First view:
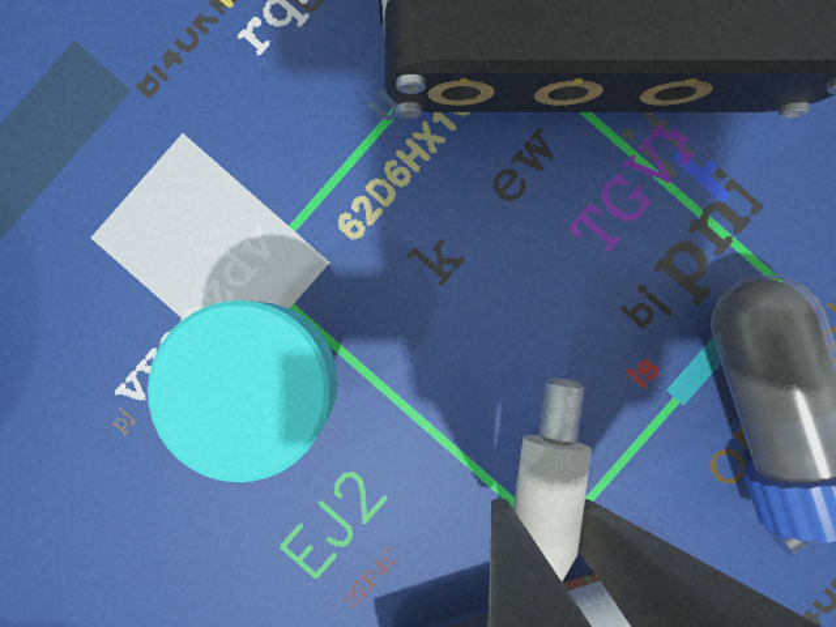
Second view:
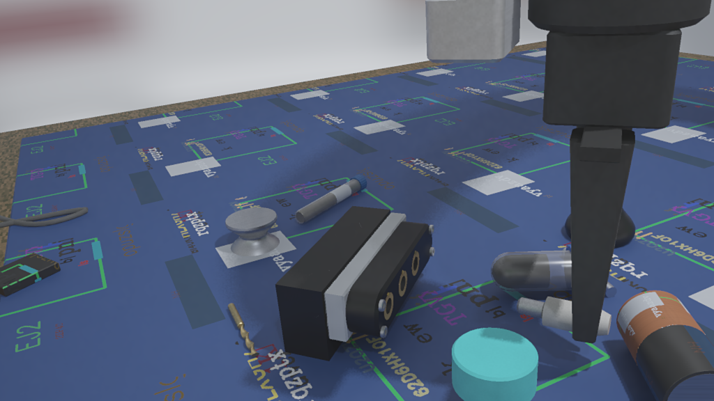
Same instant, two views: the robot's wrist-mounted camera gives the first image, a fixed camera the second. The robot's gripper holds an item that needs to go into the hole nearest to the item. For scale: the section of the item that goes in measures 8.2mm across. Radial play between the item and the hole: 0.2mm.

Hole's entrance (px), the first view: (568, 93)
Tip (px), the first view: (565, 379)
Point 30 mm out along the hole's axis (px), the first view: (568, 232)
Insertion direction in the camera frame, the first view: [0.00, -1.00, 0.00]
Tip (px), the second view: (518, 304)
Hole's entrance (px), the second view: (402, 283)
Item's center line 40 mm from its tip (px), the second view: (601, 323)
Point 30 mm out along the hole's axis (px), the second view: (456, 291)
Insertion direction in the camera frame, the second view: [-0.92, -0.09, 0.38]
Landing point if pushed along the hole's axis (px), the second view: (403, 287)
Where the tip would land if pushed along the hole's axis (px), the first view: (565, 97)

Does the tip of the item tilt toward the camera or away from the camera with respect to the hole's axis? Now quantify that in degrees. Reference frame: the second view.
Away, 6.8 deg

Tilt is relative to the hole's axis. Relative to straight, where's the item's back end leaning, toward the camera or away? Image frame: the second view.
It's leaning toward the camera.

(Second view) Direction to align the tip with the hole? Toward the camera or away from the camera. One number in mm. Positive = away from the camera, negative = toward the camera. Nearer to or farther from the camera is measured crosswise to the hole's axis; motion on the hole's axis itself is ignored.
-1.6

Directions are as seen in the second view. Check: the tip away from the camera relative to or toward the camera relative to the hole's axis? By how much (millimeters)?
Away, 1.6 mm

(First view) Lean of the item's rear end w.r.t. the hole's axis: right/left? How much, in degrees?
Left, 7.5 deg

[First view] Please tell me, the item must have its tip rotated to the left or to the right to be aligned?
To the left.
